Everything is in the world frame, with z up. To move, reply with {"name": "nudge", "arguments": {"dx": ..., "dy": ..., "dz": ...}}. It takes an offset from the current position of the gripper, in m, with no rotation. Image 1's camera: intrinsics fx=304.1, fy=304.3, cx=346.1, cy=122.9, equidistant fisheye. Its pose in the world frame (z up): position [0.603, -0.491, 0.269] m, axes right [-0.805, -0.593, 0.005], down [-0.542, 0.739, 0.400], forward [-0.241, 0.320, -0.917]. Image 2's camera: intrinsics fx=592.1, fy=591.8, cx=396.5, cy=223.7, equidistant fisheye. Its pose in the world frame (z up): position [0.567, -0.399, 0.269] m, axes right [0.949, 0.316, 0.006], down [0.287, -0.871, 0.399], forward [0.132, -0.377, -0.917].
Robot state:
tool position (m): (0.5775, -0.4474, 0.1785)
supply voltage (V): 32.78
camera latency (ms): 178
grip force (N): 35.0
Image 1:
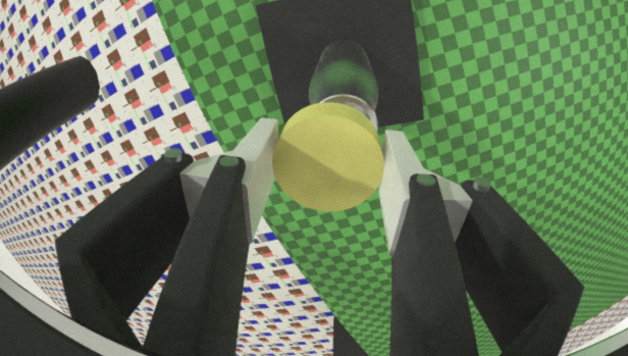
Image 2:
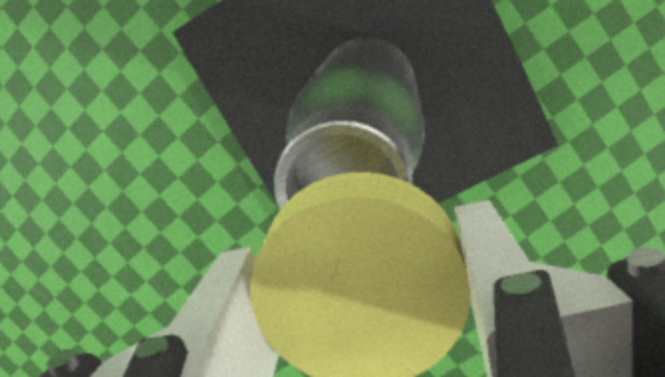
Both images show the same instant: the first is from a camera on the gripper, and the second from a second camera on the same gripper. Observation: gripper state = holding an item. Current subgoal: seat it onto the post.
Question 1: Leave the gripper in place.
{"name": "nudge", "arguments": {"dx": 0.0000, "dy": 0.0000, "dz": 0.0000}}
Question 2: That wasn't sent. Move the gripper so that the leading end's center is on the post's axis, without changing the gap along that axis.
{"name": "nudge", "arguments": {"dx": -0.0067, "dy": 0.0015, "dz": 0.0000}}
